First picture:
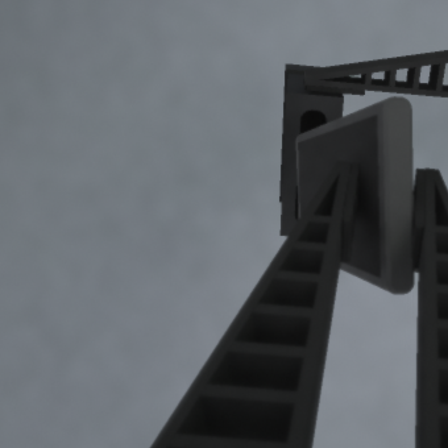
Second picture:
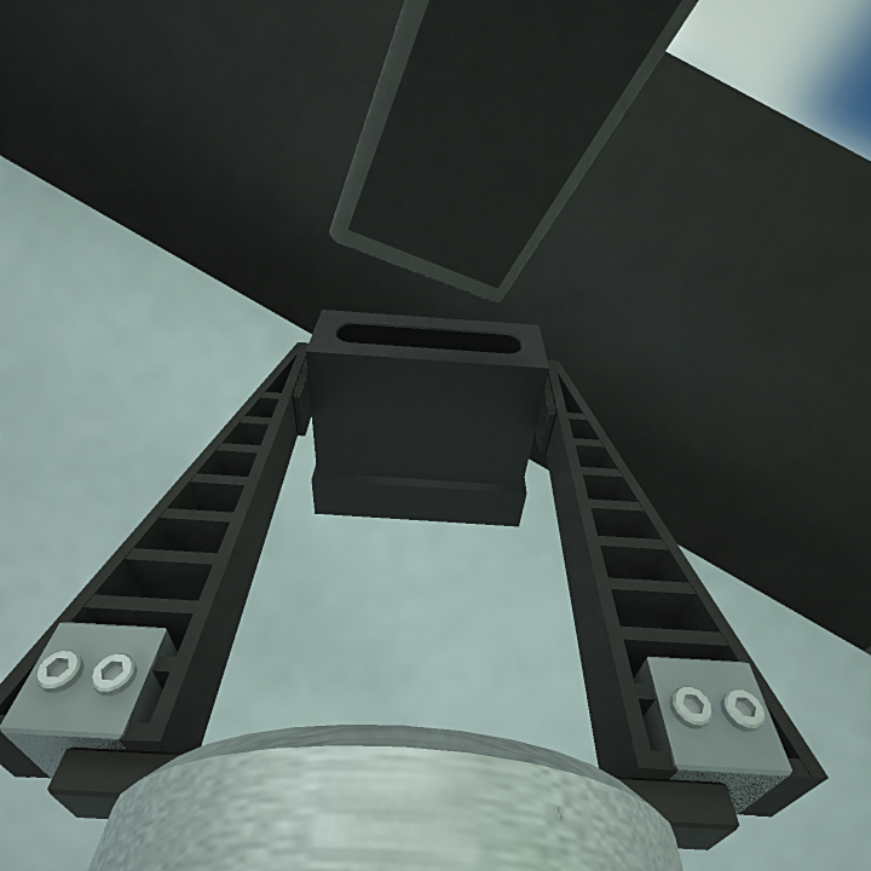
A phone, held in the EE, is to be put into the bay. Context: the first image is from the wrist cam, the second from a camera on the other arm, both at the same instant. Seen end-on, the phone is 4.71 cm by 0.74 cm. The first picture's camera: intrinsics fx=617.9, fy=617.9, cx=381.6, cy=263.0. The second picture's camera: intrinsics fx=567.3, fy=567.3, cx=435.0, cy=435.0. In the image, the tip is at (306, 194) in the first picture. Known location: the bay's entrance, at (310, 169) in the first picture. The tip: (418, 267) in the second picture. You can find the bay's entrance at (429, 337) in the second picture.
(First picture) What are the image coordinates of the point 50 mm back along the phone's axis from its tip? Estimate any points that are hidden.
(338, 195)
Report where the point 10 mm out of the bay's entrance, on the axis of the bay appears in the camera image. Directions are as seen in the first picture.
(310, 177)
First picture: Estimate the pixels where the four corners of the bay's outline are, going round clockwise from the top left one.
(301, 109), (327, 112), (319, 224), (295, 223)
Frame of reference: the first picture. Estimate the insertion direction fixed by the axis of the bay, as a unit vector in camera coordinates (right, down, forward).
[-0.12, -0.45, 0.88]
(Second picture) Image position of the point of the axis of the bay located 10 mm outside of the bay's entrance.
(431, 303)
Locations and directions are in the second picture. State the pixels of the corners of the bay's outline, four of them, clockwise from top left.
(340, 321), (518, 334), (522, 353), (334, 340)
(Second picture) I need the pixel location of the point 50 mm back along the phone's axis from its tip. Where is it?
(518, 63)
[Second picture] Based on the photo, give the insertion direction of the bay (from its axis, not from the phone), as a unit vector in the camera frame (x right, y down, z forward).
[-0.07, 0.77, 0.63]
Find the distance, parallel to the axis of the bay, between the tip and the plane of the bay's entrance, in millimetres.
18.9 mm
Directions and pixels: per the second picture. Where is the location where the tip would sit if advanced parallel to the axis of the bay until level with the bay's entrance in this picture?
(415, 333)
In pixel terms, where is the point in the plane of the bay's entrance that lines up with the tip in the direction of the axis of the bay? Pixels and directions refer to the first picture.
(305, 178)
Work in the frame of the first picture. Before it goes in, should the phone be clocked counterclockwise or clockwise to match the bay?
clockwise
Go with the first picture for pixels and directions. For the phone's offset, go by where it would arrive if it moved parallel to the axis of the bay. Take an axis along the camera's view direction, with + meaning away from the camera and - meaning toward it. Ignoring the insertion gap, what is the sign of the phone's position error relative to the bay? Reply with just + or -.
+
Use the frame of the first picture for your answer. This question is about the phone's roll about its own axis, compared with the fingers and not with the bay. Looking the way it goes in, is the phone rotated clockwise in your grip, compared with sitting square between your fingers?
No
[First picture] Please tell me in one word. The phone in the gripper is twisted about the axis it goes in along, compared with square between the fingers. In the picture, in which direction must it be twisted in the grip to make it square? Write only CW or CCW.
CW
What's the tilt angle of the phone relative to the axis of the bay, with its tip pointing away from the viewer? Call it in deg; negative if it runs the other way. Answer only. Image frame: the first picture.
20
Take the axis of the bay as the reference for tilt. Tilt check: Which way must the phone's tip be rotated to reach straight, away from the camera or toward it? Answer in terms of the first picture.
The tip must be rotated 20° toward the camera.
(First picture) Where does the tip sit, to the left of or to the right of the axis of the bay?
Left
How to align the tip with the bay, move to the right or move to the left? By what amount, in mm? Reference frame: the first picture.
Right, 2.1 mm
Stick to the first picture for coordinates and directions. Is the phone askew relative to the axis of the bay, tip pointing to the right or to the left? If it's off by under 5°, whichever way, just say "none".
Left
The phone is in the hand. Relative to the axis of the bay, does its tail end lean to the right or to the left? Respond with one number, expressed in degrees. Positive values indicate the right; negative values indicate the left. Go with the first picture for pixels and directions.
12
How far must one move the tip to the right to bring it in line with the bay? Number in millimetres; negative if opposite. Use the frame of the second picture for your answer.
3.9
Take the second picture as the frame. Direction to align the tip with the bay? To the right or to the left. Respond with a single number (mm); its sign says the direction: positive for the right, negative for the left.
3.9
